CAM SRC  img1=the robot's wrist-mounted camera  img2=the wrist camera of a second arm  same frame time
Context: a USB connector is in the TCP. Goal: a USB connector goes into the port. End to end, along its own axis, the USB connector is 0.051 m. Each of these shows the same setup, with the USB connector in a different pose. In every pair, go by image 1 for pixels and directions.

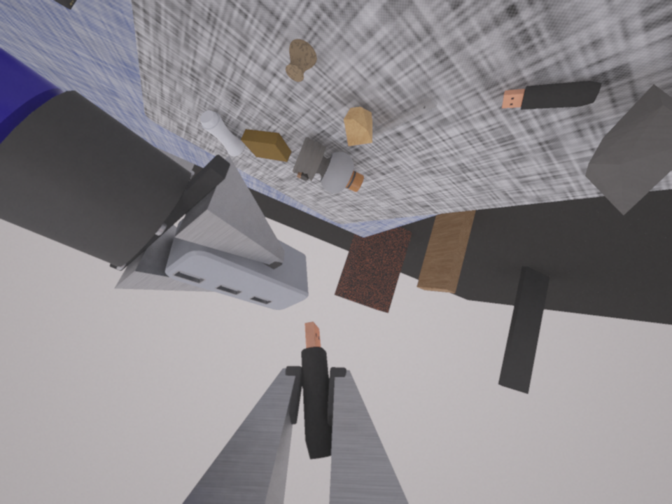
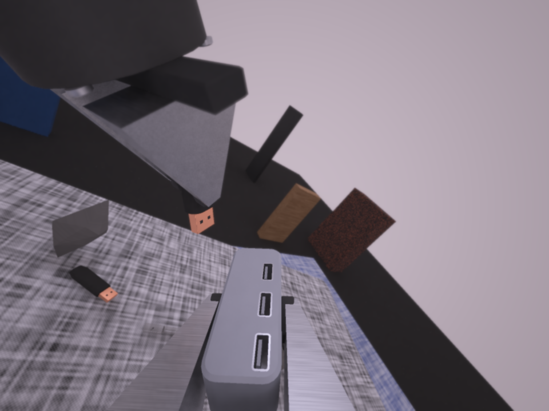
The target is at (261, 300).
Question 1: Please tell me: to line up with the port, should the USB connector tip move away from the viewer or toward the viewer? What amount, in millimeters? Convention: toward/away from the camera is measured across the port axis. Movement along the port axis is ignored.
away, 22.3 mm
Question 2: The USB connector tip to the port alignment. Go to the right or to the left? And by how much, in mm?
left, 26.7 mm

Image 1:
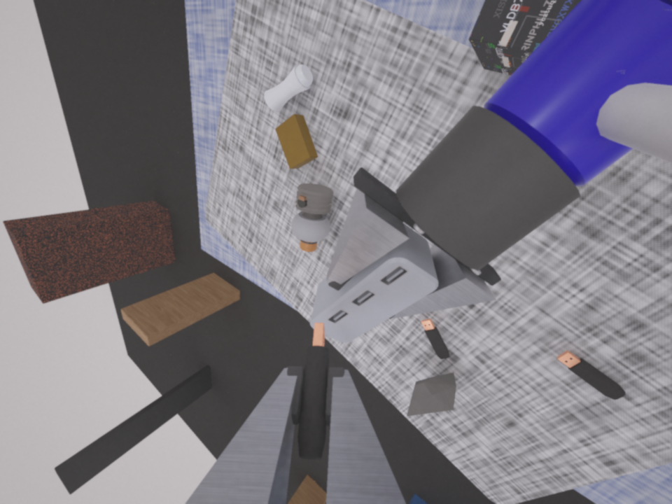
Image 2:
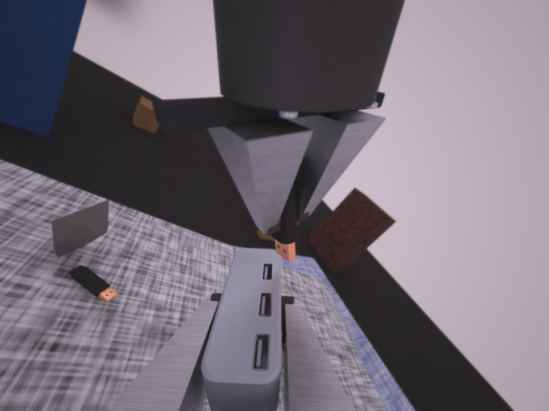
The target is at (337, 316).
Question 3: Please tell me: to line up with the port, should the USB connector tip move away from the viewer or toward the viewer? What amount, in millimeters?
away, 4.6 mm
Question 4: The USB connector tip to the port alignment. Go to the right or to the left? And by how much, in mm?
right, 8.4 mm

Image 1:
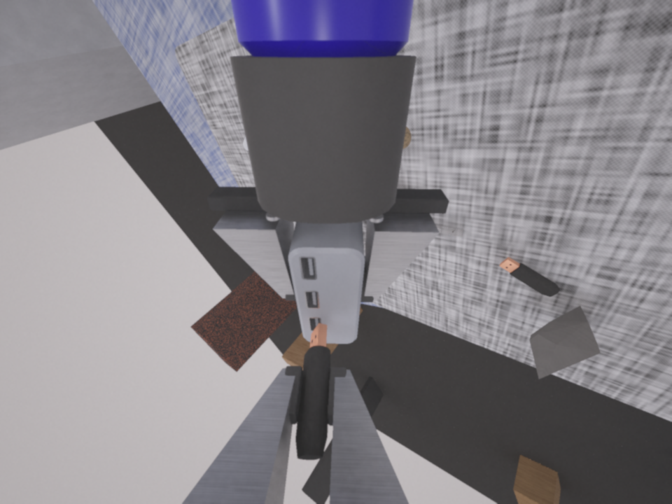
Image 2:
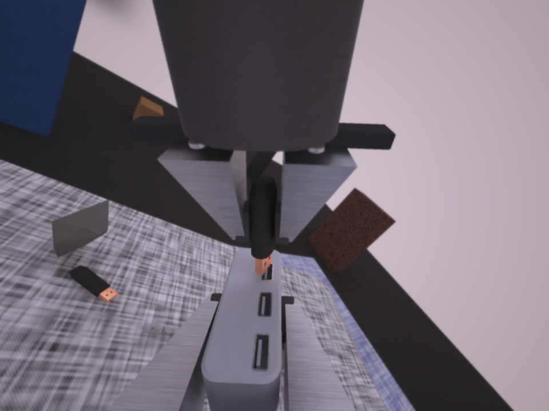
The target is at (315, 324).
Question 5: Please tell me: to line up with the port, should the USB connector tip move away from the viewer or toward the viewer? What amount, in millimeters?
0.0 mm
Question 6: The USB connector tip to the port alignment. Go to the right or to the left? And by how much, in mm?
left, 2.3 mm

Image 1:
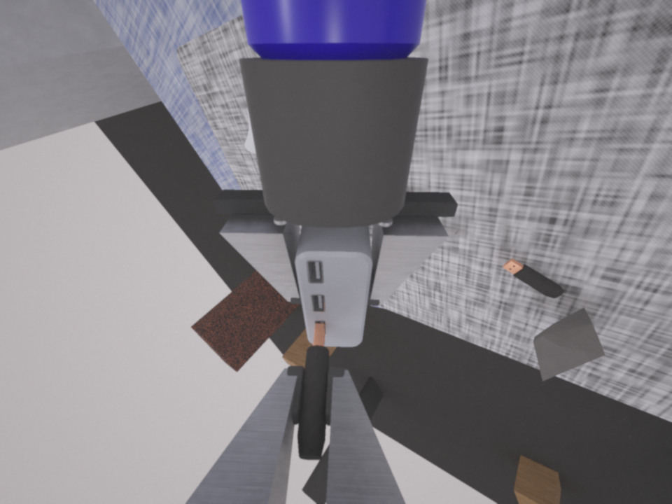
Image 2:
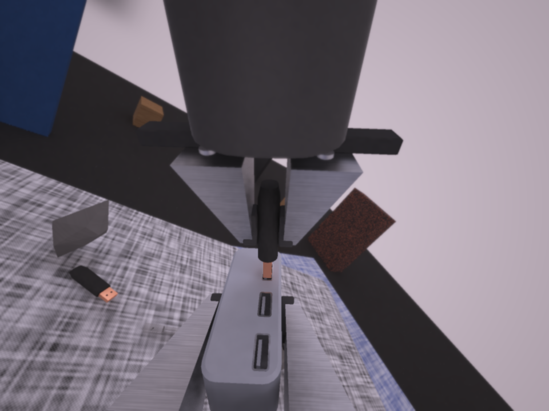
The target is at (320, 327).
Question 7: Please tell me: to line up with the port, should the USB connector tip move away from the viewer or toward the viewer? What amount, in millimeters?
0.0 mm
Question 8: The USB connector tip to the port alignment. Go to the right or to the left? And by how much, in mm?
0.0 mm

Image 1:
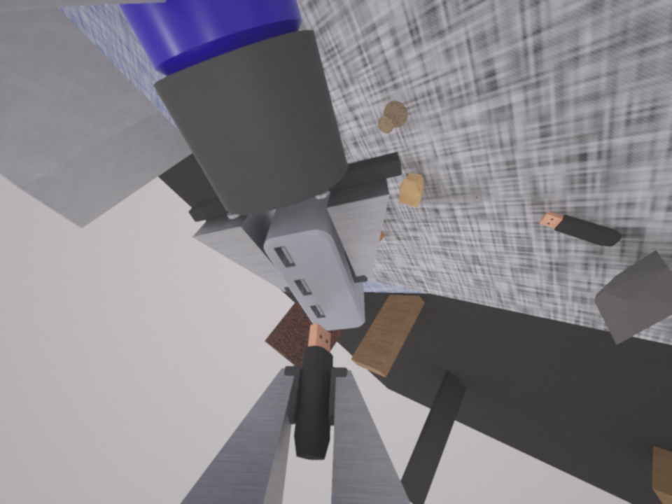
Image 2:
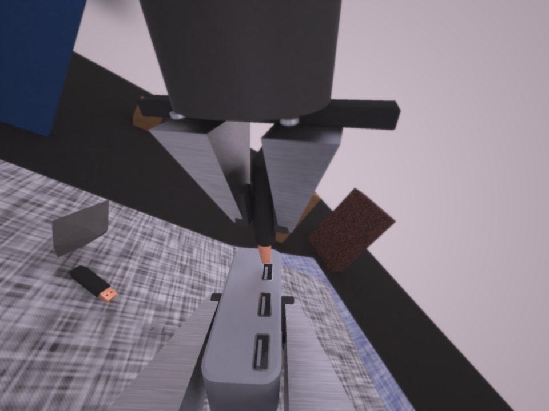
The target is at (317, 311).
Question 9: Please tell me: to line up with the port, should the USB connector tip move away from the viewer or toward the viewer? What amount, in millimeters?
toward, 0.2 mm
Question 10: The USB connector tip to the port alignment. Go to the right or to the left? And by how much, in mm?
left, 2.3 mm

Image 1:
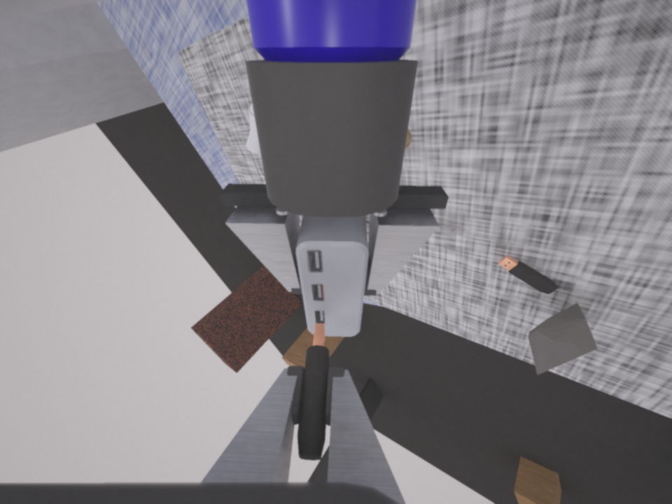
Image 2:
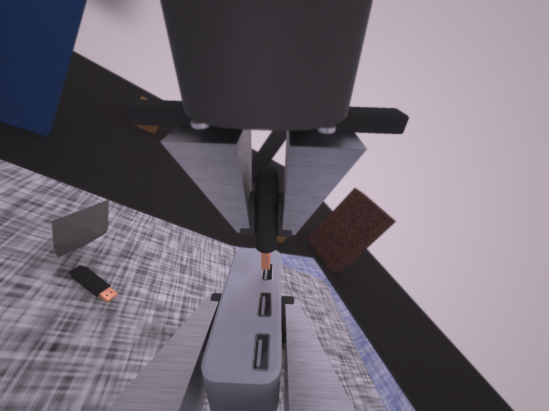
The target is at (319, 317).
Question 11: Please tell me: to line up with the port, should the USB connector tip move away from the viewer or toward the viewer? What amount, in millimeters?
away, 1.5 mm
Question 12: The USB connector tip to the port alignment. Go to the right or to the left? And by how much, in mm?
left, 0.7 mm
